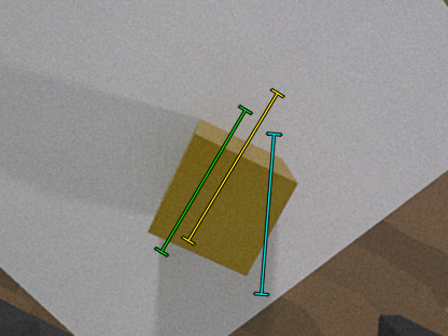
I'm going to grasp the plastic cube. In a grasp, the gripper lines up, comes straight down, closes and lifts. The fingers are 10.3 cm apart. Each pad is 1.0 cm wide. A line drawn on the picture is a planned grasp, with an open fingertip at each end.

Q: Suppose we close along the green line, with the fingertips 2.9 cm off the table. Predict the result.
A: It's held firmly, and lifts cleanly.
